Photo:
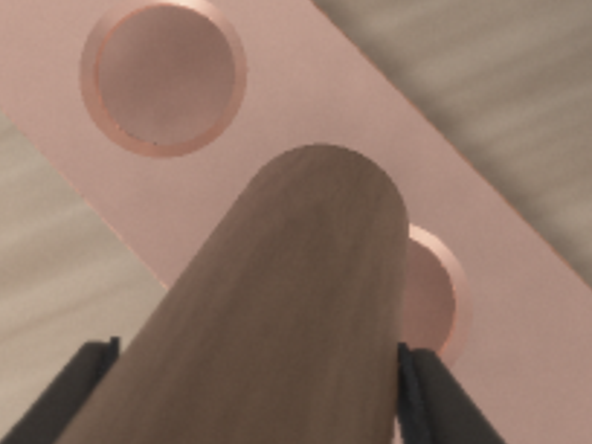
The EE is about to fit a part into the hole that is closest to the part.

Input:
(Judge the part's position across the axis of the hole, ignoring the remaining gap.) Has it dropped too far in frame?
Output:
No

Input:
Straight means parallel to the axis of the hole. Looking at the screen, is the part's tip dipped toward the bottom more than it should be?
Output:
No

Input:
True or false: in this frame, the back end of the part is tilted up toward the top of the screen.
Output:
False

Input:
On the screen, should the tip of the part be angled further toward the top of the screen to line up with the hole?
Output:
No

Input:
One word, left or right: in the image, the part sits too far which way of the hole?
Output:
left

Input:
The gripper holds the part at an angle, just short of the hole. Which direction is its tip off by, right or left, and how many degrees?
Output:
Right, 5 degrees

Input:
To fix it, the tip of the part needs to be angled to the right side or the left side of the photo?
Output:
It needs to be angled to the left side.

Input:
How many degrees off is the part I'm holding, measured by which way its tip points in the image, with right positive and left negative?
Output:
5°
